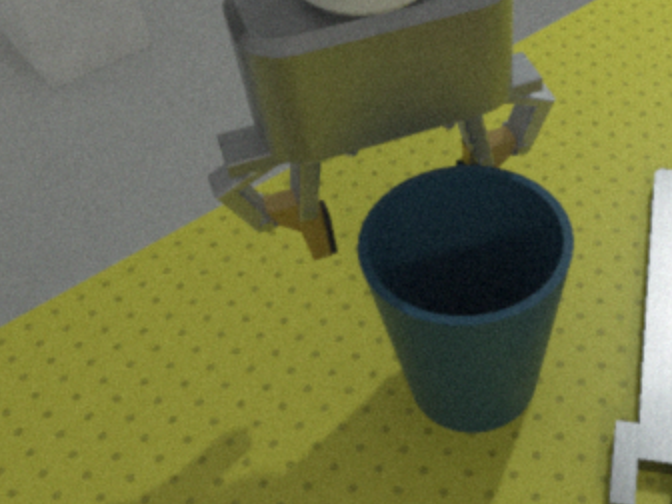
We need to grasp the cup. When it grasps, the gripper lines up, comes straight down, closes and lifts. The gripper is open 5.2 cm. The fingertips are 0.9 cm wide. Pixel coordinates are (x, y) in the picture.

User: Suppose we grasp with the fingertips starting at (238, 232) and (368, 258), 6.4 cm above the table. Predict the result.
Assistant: A finger hits the cup on the way in.
